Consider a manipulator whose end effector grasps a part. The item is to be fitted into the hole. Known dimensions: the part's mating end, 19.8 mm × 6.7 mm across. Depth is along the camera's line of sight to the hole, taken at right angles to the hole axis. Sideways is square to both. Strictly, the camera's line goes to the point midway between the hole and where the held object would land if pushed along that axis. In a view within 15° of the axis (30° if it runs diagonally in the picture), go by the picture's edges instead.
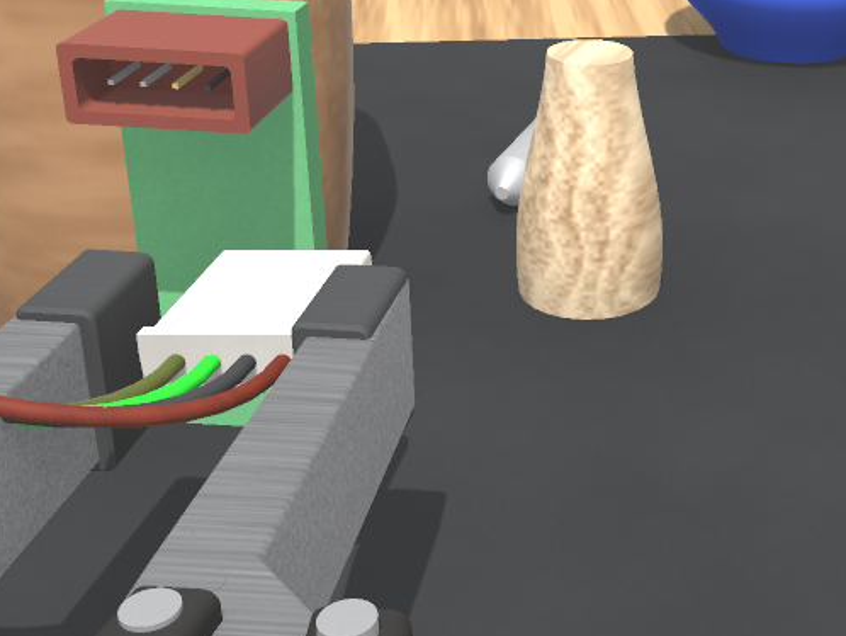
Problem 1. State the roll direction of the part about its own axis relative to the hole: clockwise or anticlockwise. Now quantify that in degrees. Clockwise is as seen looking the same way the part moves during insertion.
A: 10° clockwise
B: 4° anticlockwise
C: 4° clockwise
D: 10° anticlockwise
B
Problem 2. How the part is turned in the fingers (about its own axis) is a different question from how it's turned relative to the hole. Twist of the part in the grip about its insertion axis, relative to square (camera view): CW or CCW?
CCW
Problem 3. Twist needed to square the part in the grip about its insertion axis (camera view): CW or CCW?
CW
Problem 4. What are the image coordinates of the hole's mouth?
(154, 89)
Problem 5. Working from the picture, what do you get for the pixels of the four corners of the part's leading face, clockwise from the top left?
(222, 248), (370, 248), (377, 294), (230, 294)
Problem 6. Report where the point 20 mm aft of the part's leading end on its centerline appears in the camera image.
(241, 346)
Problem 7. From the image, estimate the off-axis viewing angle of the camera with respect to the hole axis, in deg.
31°
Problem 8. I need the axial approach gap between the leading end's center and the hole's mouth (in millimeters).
4.1 mm
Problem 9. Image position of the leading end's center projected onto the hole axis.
(139, 99)
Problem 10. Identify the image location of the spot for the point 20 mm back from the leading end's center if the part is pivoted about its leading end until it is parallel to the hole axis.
(242, 345)
